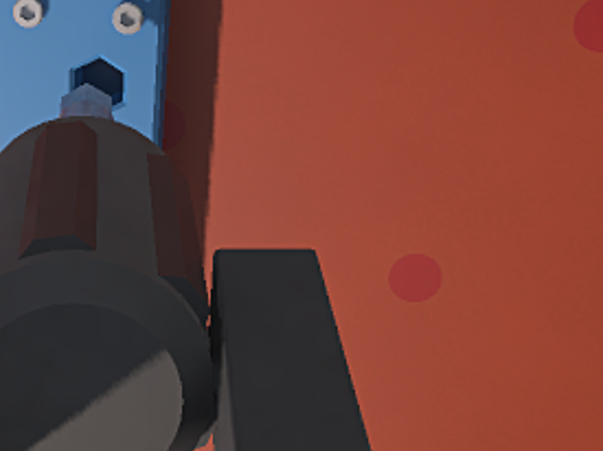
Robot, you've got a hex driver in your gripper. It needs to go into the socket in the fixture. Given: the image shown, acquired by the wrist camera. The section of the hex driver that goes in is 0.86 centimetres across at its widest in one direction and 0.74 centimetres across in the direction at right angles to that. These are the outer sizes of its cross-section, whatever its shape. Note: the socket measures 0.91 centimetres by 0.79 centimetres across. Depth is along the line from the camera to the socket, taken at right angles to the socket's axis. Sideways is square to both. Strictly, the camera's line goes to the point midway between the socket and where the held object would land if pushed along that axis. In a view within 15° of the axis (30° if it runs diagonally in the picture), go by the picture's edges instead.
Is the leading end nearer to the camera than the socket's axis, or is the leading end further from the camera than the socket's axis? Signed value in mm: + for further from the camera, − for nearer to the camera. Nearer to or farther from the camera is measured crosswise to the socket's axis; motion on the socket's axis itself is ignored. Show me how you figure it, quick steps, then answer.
Leading end at [86, 110], socket at [98, 86]
Gap along the axis ≈ 13.6 mm
Pushed straight in, it lands at [98, 88]
Its miss has a component of 1.2 px further from the camera
Scale that way ≈ 6.17 px/mm
Offset = 1.2 / 6.17 = 0.2 mm
=> 0.2
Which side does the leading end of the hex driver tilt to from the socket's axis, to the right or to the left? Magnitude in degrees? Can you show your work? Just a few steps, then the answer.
Leading end at [86, 110]
50 mm back along its center line: [81, 223]
If it were straight, that would be at [29, 219]
The difference has a component of 48.2 px to the right
At about 8.55 px/mm, that's 48.2 / 8.55 = 5.6 mm
Its rear end leans asin(5.6 / 50) = 6° that way, so its leading end points to the left
=> 6° left
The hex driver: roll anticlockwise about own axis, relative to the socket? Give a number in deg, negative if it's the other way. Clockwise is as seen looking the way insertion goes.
2
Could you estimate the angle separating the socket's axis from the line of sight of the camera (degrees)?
16
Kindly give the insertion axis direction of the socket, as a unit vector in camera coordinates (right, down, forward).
[0.13, -0.37, 0.92]
